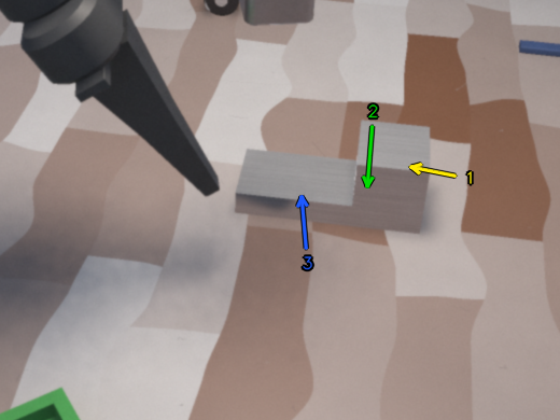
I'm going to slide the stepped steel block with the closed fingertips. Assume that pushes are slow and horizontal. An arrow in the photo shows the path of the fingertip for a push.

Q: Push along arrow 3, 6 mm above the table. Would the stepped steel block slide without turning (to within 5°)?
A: No
